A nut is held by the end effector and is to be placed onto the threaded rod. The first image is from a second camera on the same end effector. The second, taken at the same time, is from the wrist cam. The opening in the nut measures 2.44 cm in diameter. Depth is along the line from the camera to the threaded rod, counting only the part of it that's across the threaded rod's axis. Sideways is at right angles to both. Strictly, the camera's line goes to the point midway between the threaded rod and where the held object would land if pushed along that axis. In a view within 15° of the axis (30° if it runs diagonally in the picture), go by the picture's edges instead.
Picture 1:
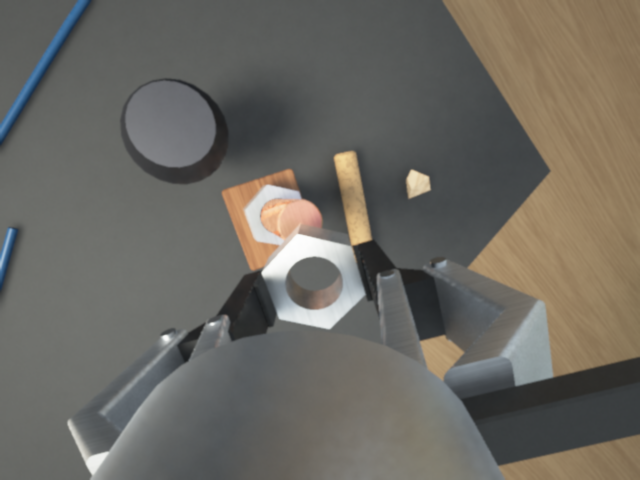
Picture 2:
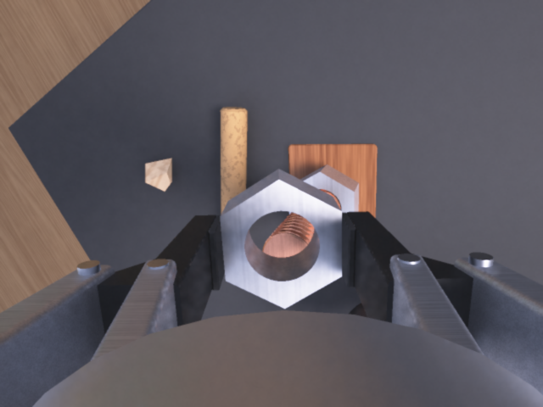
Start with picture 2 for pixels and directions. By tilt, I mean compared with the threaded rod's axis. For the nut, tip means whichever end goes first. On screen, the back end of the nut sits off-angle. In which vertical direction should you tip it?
Down
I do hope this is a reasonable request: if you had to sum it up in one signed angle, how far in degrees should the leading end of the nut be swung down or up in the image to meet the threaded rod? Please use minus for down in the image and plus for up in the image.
+4°
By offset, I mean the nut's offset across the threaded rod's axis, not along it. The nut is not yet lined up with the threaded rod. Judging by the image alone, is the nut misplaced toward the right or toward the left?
Toward the right
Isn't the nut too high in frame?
Yes
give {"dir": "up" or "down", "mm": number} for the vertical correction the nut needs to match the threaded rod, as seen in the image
{"dir": "down", "mm": 20.1}
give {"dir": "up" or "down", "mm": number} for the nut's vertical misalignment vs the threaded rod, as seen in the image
{"dir": "up", "mm": 20.1}
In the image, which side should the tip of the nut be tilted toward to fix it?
Right
